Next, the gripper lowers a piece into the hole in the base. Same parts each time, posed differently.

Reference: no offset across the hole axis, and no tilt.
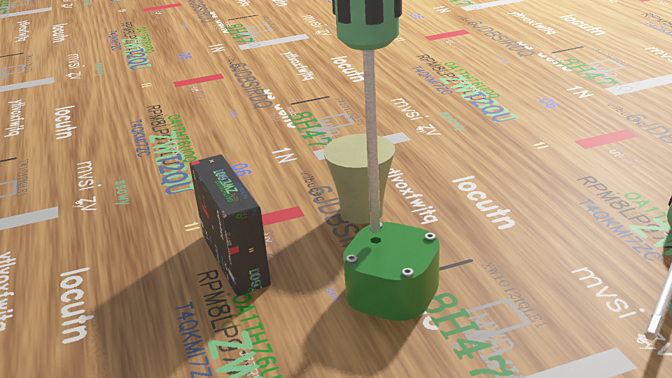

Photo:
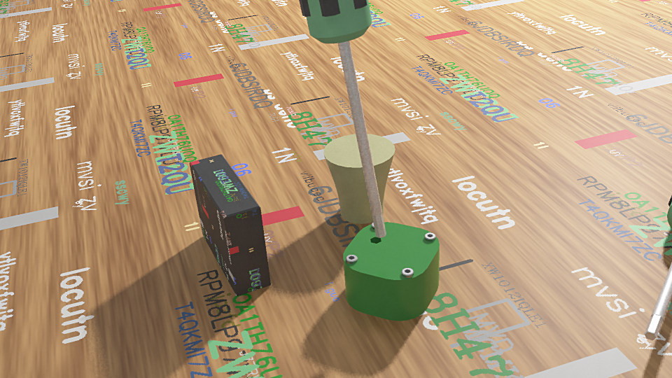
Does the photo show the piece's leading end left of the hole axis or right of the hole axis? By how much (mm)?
2 mm right
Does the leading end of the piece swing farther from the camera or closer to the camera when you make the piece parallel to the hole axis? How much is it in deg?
5 degrees farther
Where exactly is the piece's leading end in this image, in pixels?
(381, 235)
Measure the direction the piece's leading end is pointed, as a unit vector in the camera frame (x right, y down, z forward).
[0.19, 0.88, 0.43]
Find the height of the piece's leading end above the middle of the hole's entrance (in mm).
10

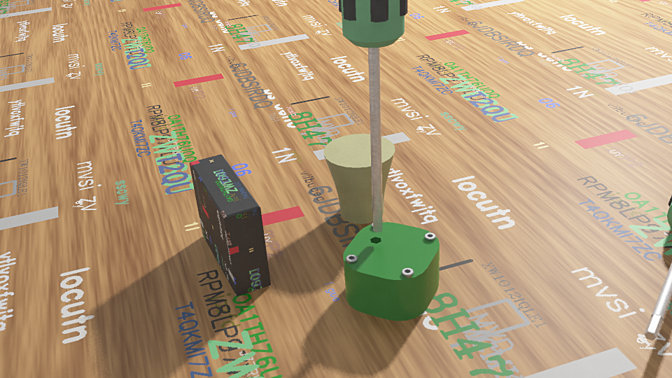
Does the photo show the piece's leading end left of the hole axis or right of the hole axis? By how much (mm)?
1 mm right
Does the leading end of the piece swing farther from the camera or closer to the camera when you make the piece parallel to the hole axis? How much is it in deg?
1 degree farther
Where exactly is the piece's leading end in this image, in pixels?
(377, 230)
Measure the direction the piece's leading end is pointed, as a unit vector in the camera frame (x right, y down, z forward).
[0.05, 0.86, 0.50]
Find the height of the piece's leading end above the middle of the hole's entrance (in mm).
4
